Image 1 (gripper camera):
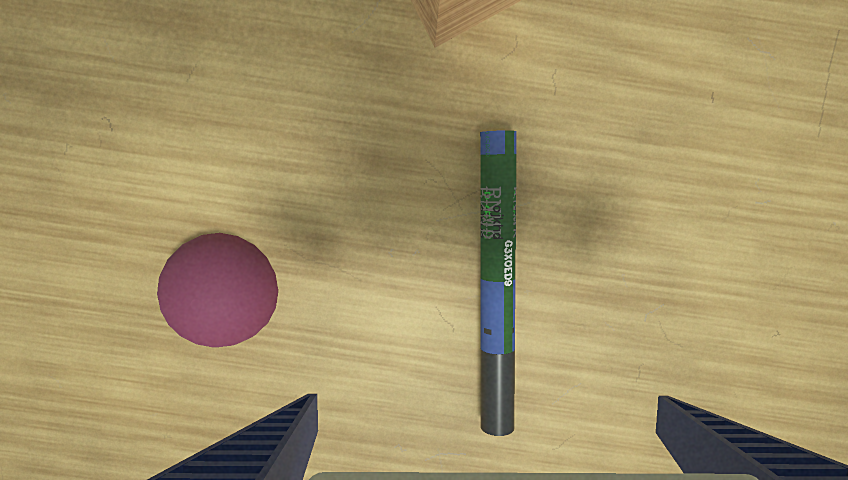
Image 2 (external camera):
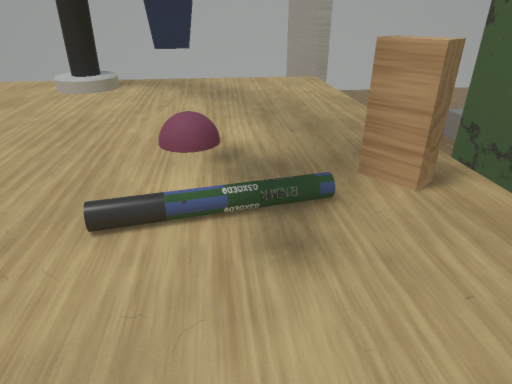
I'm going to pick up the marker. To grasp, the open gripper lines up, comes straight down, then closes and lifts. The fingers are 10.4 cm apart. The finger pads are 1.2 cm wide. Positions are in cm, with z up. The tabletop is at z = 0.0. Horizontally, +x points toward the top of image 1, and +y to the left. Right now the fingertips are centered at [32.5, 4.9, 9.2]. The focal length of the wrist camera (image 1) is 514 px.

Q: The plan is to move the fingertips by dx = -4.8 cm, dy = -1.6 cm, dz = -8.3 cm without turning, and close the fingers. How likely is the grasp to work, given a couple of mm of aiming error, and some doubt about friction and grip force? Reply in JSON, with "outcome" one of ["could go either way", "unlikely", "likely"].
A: {"outcome": "could go either way"}
